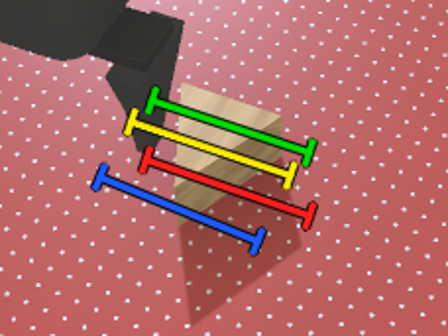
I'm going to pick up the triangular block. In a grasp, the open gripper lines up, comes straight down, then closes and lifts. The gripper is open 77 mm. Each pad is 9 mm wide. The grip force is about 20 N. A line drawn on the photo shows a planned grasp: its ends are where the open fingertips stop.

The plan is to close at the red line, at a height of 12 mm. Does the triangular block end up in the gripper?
Yes
